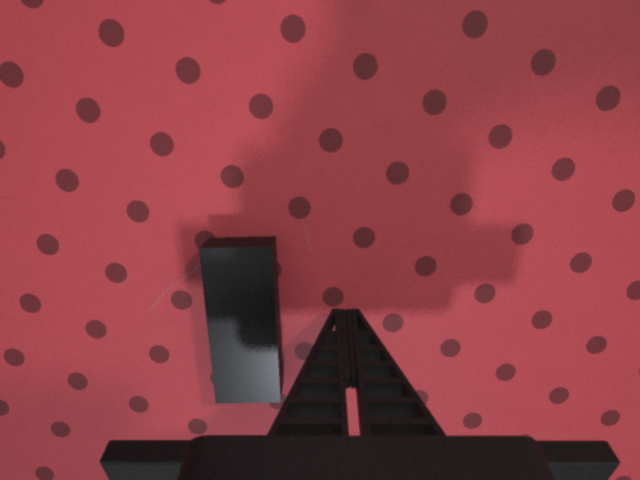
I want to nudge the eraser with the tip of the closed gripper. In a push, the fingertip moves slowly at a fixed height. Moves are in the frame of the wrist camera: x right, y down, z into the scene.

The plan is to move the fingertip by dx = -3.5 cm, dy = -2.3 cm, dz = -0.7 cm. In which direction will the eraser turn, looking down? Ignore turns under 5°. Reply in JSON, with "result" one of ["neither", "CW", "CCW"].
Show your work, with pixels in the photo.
The push goes from (345, 314) to (246, 252).
In the photo, it goes mostly left.
The center of mass is at (245, 321).
The push's line passes above the center of mass.
Pushing left, above the center of mass, turns it counterclockwise.
Answer: {"result": "CCW"}
